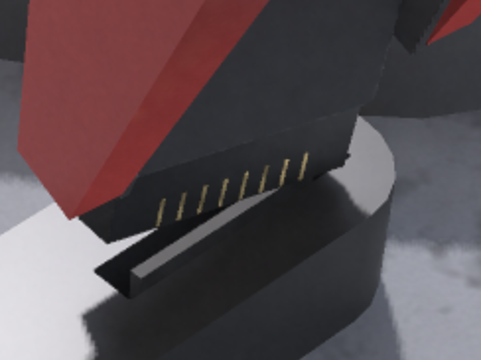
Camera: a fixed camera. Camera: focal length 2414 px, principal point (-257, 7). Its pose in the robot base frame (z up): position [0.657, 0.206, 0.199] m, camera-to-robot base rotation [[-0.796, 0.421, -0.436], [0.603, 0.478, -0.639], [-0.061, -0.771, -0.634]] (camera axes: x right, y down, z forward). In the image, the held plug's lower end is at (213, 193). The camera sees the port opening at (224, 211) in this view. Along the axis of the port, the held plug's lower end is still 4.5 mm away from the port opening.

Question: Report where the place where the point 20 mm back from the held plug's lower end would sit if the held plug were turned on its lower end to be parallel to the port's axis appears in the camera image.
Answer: (226, 48)

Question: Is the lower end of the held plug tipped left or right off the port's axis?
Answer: left

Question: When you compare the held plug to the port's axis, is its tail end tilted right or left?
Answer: right

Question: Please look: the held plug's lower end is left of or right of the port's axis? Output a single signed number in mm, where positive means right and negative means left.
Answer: -1.3

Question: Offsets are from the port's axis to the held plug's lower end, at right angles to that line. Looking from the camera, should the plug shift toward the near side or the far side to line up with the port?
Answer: Far side

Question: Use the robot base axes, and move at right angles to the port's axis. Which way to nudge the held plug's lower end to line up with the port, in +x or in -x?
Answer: -x

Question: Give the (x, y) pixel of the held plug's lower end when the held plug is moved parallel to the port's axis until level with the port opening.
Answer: (210, 223)

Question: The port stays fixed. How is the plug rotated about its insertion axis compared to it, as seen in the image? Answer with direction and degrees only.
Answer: clockwise 6 degrees

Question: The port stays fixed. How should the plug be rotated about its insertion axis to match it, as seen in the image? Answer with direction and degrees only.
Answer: counterclockwise 6 degrees

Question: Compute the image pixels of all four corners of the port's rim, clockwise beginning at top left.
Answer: (91, 270), (313, 129), (352, 155), (129, 300)

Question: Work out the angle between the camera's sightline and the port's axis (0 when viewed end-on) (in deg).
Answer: 46°

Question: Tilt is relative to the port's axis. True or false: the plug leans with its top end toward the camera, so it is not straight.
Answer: False

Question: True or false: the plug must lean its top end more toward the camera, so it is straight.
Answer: True

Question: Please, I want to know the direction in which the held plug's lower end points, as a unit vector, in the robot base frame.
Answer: [0.19, 0.01, -0.98]

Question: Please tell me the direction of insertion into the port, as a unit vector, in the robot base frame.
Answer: [0.00, 0.00, -1.00]

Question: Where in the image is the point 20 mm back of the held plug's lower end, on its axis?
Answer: (251, 34)
